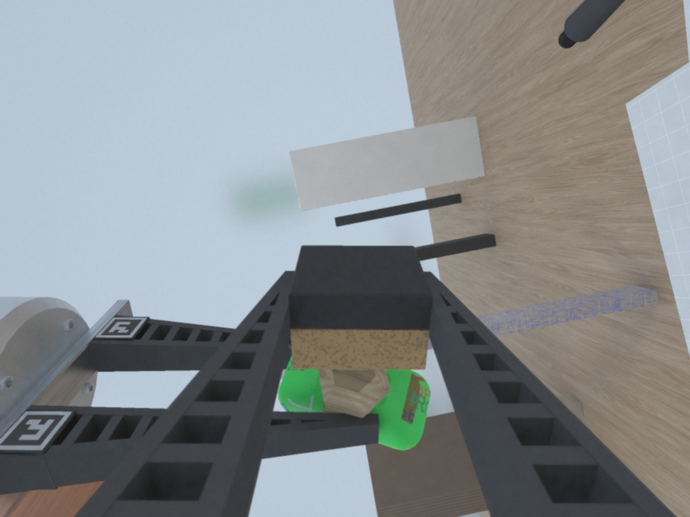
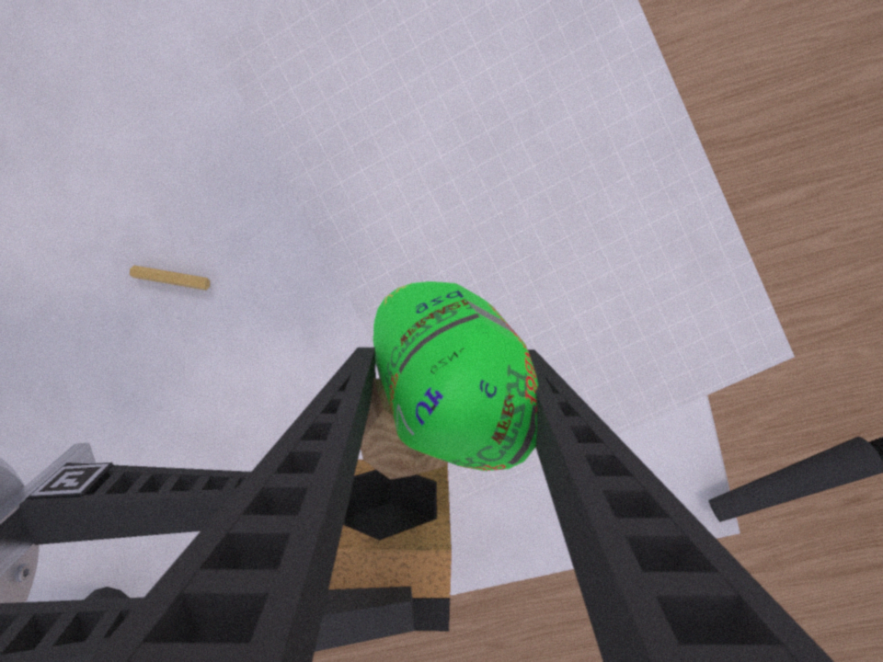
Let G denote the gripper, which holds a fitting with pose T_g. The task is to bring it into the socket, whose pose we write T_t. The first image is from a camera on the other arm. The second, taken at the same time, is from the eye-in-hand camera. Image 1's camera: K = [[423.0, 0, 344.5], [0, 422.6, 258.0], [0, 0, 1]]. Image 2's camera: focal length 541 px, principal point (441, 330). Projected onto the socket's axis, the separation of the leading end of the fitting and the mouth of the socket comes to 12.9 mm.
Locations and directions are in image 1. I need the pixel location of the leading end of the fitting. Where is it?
(352, 369)
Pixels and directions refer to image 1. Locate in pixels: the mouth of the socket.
(357, 336)
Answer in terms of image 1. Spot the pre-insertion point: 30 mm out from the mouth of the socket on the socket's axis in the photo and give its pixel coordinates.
(356, 409)
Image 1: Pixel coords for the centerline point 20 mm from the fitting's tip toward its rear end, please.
(353, 387)
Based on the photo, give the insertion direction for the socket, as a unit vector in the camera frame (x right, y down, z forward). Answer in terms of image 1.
[0.00, -0.91, -0.41]
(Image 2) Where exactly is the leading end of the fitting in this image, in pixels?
(384, 457)
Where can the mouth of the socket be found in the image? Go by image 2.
(385, 498)
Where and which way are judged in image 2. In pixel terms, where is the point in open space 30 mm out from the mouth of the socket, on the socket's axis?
(383, 391)
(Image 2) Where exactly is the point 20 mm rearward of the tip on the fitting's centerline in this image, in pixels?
(429, 394)
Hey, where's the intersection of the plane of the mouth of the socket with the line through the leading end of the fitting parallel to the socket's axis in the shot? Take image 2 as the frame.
(384, 502)
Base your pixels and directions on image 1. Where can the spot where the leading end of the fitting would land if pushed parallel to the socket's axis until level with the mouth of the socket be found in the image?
(353, 336)
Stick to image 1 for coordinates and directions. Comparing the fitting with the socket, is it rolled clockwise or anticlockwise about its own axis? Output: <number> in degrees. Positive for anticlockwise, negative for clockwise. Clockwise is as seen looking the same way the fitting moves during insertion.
18
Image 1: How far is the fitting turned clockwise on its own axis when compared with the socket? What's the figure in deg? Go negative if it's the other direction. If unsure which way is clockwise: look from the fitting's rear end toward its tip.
-18
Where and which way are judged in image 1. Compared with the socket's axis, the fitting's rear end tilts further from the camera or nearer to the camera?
Further
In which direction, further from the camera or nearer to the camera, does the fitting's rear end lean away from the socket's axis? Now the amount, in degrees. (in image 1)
33° further
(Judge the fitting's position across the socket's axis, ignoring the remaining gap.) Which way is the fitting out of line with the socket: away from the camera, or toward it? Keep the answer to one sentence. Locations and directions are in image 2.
It is out of line toward the camera.
